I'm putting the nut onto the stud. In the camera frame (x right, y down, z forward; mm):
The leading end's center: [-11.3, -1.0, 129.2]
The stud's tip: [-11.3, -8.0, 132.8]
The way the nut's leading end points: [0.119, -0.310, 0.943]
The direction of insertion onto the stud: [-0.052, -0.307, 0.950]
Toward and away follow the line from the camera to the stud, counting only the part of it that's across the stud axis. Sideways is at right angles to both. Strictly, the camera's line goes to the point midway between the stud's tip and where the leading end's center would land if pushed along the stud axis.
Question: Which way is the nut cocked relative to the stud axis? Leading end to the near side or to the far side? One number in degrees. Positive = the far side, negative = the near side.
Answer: -2
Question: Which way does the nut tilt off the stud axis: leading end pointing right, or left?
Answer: Right
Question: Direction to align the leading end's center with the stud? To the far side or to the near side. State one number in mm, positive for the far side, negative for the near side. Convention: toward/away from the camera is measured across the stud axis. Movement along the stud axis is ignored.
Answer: -5.6
